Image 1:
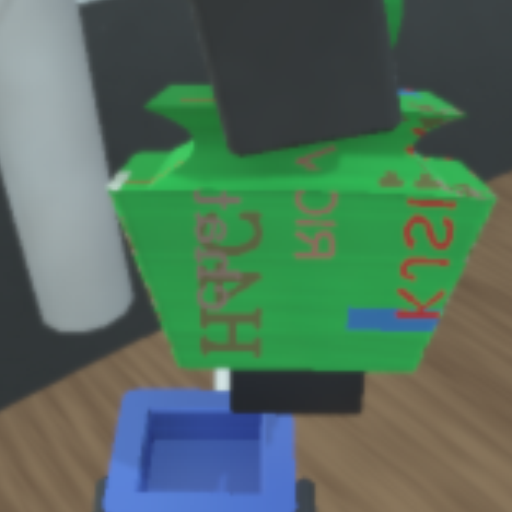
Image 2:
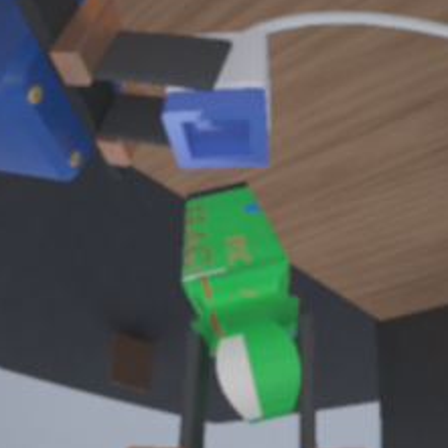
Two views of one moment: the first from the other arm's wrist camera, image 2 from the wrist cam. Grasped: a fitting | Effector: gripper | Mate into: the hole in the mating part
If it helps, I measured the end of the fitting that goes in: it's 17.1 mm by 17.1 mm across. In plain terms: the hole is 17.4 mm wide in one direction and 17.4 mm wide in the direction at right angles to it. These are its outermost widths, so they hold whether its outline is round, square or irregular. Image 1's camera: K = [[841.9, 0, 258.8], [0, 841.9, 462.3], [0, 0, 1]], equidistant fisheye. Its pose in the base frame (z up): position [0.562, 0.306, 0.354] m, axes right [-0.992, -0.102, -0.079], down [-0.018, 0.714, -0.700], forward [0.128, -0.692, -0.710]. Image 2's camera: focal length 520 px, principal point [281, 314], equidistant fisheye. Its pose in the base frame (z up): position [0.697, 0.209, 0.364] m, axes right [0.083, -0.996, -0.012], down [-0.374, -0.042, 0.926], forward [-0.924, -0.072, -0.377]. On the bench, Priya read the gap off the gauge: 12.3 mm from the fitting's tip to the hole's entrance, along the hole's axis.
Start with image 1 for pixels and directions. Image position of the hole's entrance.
[203, 447]
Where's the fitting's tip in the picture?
[294, 387]
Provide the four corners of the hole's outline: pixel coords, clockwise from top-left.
[150, 409], [261, 409], [261, 490], [138, 489]
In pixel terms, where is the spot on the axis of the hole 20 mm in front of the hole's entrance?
[197, 339]
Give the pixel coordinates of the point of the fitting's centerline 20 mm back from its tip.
[298, 247]
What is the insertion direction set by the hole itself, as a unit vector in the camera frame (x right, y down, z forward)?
[-0.01, 0.71, 0.70]
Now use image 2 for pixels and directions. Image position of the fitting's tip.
[219, 201]
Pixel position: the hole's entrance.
[218, 140]
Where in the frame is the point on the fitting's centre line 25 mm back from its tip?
[237, 279]
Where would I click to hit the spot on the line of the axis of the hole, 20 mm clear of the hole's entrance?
[214, 202]
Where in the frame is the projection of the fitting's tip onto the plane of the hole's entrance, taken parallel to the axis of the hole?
[221, 166]
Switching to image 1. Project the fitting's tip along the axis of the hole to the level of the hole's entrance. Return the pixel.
[291, 451]
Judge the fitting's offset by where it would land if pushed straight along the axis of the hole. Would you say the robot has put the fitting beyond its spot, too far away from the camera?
No
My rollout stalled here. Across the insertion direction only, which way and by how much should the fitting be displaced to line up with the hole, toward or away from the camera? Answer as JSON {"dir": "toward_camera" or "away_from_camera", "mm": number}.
{"dir": "away_from_camera", "mm": 0.9}
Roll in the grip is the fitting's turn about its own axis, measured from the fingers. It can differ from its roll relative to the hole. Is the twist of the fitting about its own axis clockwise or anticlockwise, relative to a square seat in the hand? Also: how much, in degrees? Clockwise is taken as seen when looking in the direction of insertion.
0 deg
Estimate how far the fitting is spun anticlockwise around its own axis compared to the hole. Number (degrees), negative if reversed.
-1
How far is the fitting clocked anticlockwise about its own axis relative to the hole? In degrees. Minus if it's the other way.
-1
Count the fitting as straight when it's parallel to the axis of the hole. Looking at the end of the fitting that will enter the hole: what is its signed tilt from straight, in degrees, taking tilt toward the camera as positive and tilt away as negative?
14°
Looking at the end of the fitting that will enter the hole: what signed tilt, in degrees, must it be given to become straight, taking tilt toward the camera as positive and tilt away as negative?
-14°
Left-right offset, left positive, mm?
-13.1 mm
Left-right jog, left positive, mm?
13.1 mm
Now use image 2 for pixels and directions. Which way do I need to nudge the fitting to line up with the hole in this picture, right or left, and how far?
Left, 1.4 mm
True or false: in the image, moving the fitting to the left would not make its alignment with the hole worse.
True
